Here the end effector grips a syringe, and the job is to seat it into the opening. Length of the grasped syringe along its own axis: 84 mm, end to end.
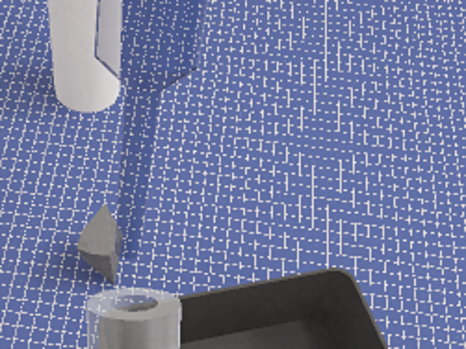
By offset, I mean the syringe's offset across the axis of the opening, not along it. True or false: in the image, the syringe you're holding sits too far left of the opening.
True
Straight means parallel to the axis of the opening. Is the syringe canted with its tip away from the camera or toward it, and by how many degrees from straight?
Tip away from the camera, 6.4°
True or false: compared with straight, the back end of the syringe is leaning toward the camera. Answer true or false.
true
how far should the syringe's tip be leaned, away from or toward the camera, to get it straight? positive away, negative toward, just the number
-6.4°
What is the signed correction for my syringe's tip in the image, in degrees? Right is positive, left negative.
5.7°
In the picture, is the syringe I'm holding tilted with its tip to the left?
Yes
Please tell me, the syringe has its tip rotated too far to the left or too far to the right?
Too far to the left.
